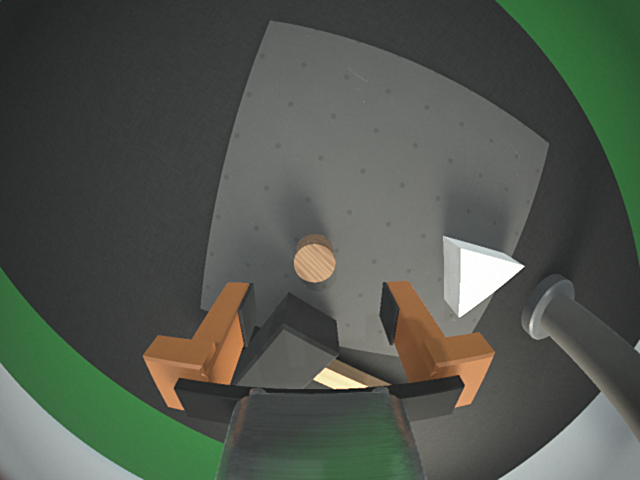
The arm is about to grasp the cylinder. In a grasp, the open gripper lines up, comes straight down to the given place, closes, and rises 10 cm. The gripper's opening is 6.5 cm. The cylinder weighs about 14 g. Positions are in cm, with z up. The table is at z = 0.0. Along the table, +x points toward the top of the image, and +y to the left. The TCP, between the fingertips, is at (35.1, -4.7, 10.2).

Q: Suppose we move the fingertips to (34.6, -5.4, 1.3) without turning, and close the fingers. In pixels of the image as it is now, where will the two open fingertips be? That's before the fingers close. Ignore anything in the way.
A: (286, 251) and (364, 250)

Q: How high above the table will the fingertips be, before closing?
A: 1.3 cm

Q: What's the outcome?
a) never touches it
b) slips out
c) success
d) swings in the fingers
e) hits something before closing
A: c

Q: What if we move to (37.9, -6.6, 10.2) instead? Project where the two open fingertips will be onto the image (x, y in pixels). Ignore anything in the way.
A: (289, 250) and (422, 248)

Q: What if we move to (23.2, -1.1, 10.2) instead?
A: (232, 423) and (314, 428)

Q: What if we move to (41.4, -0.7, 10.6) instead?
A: (165, 181) and (300, 173)

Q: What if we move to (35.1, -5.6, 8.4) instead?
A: (276, 284) and (388, 283)
